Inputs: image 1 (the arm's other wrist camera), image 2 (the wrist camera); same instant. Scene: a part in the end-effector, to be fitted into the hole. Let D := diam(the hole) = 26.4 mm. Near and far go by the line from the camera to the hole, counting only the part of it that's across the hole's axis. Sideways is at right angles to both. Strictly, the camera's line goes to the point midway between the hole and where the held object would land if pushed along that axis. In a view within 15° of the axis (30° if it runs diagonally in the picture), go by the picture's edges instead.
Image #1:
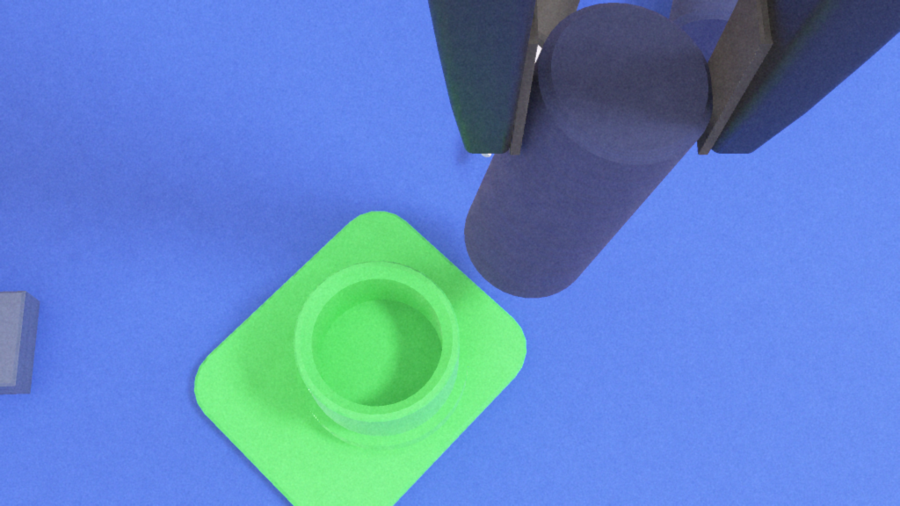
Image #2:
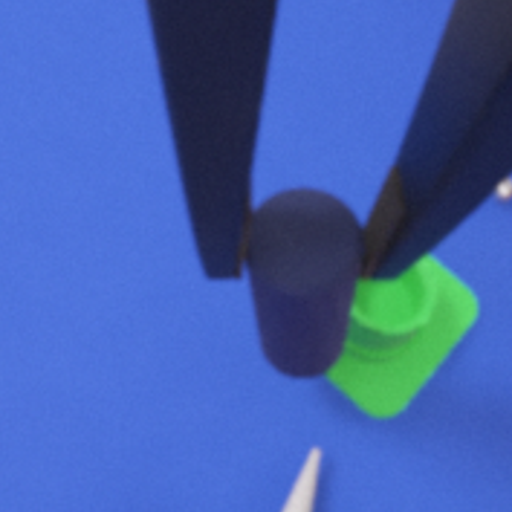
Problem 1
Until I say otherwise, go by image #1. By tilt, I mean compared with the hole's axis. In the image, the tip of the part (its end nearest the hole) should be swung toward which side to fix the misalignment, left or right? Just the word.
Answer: right
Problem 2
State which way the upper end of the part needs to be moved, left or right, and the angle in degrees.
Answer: Left, 8.4 degrees
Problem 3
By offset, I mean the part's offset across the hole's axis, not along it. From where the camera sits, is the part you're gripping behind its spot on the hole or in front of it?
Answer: Behind
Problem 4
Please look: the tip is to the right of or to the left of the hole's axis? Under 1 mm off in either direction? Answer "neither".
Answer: right
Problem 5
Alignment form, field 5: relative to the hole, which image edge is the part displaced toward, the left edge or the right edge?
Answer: Right edge
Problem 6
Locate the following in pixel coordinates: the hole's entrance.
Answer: [376, 338]
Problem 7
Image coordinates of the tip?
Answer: [526, 239]
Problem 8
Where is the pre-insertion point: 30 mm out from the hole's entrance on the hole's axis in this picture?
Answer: [365, 294]
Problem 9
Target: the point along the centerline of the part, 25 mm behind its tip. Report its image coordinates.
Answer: [556, 191]
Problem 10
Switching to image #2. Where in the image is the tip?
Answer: [302, 339]
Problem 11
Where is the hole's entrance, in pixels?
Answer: [389, 285]
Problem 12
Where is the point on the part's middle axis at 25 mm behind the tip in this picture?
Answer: [303, 308]
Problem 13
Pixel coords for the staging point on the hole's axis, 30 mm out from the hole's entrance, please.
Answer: [416, 243]
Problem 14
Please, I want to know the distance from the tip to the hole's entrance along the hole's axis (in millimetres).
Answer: 4.1
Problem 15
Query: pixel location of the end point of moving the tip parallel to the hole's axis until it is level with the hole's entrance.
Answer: [300, 343]
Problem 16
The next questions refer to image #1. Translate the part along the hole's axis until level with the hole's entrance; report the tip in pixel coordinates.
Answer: [524, 246]
